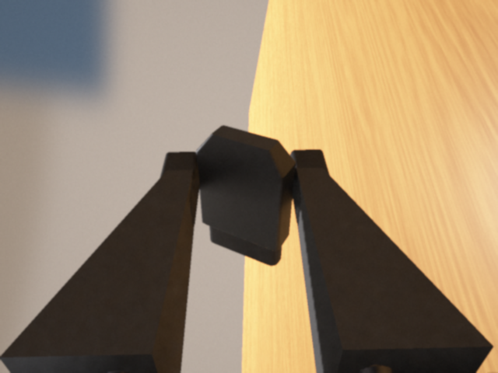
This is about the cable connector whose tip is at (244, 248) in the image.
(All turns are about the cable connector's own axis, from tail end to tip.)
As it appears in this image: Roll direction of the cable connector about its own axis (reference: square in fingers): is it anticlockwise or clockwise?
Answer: clockwise
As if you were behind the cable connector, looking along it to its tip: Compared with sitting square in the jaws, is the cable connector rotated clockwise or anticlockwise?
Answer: clockwise
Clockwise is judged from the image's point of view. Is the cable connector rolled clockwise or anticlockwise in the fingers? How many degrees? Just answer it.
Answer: clockwise, 29.6°
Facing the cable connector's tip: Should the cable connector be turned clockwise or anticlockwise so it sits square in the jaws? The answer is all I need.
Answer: clockwise
